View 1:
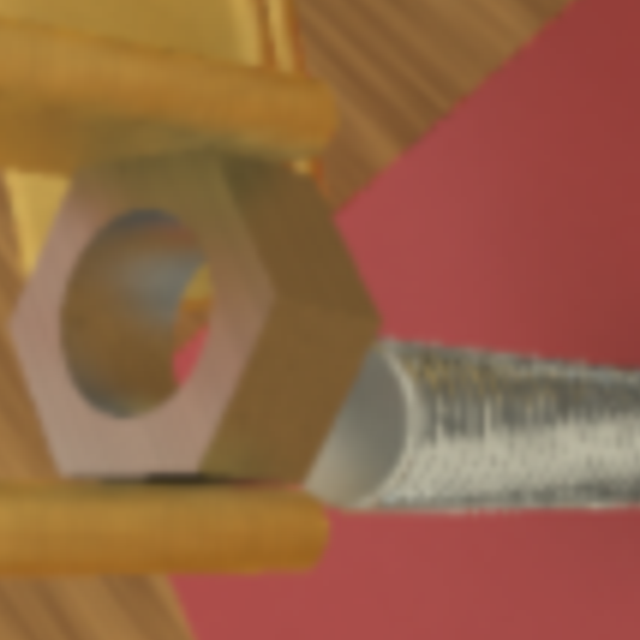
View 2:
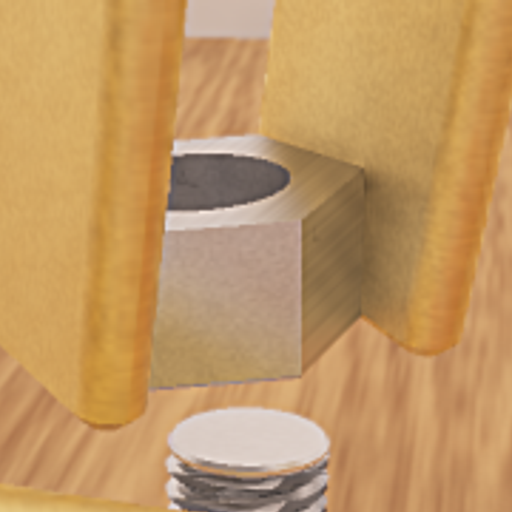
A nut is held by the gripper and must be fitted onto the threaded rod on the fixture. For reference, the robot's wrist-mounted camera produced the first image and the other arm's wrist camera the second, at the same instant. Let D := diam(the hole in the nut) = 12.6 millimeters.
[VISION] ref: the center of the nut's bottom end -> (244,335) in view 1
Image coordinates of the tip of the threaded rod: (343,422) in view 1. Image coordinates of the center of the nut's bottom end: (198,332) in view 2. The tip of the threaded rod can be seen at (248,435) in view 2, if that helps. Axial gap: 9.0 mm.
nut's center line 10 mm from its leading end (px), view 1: (134,313)
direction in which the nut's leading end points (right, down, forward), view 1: [0.73, 0.14, 0.67]
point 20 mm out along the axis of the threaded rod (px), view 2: (257,152)
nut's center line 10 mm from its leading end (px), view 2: (192,184)
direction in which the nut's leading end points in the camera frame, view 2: [0.06, 0.85, 0.53]
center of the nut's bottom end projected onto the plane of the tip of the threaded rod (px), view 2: (196,456)
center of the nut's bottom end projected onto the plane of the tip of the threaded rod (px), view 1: (331,345)

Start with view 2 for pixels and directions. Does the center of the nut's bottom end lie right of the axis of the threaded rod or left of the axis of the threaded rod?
left

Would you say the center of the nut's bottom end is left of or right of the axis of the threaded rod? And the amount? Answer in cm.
left, 0.36 cm

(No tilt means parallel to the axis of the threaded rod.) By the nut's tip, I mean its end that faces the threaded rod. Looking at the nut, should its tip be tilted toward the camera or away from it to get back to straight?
toward

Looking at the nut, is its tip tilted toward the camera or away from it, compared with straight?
away

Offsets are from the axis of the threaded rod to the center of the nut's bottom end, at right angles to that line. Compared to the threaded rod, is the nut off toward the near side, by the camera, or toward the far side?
Toward the near side, 3.9 mm.

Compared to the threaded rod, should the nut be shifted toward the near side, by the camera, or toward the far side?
Toward the far side, 3.9 mm.
